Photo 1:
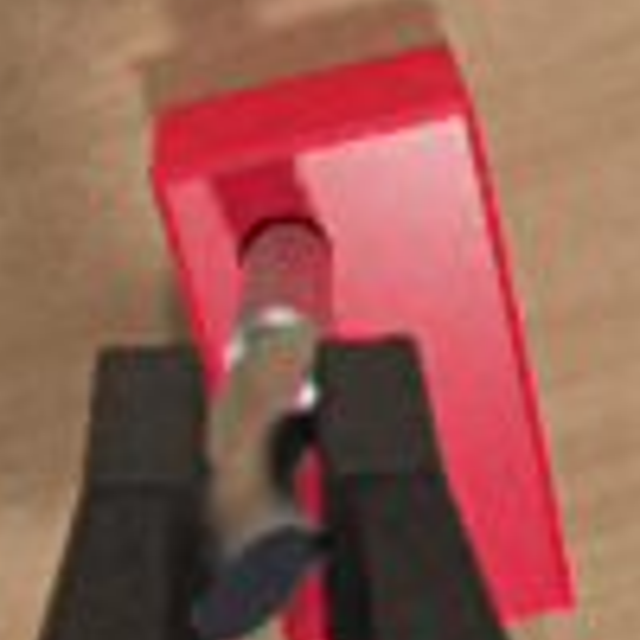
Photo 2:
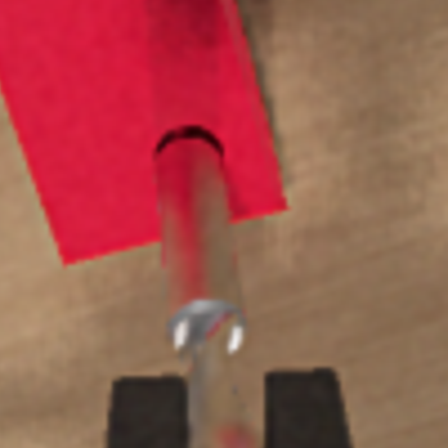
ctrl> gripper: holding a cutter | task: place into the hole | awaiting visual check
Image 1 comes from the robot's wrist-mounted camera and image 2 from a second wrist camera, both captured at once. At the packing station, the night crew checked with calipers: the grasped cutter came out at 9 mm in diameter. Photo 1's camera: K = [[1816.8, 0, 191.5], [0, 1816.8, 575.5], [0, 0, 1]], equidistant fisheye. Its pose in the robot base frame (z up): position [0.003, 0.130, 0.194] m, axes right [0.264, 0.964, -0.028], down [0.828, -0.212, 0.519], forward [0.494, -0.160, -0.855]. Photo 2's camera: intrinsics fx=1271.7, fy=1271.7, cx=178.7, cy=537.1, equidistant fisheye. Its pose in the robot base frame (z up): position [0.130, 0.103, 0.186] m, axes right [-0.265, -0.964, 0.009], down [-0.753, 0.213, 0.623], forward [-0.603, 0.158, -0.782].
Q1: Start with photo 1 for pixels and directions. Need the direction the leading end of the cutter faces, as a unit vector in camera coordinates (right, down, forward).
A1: [0.07, -0.38, 0.92]
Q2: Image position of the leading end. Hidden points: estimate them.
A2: [288, 266]
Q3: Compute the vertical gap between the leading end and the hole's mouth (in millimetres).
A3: 2 mm
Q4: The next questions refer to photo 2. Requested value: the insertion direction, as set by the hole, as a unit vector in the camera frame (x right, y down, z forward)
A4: [-0.01, -0.62, 0.78]
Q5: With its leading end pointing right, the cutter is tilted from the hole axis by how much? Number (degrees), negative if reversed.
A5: -2
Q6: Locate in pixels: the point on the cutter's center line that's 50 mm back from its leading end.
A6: [217, 412]
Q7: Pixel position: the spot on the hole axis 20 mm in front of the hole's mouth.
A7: [192, 217]
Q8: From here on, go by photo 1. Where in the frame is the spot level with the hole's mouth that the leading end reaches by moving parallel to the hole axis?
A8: [288, 258]
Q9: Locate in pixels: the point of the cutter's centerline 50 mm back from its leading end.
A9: [273, 413]
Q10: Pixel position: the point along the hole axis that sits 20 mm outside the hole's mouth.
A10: [290, 339]
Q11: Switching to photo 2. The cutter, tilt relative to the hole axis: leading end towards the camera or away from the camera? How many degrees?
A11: towards, 9°
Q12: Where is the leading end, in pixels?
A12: [187, 163]
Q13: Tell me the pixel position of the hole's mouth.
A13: [189, 158]
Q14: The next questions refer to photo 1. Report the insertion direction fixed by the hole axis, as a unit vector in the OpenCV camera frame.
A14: [0.03, -0.52, 0.85]
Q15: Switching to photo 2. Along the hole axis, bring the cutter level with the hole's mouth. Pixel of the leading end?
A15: [187, 158]
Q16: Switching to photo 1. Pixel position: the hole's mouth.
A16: [285, 258]
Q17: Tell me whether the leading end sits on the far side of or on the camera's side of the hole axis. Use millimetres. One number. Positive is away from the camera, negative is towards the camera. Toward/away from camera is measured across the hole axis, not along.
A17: 0
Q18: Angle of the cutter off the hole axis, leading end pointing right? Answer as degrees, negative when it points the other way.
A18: 2
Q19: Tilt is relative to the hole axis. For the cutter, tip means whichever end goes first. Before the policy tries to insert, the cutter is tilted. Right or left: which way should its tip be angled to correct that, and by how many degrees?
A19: Left, 2 degrees
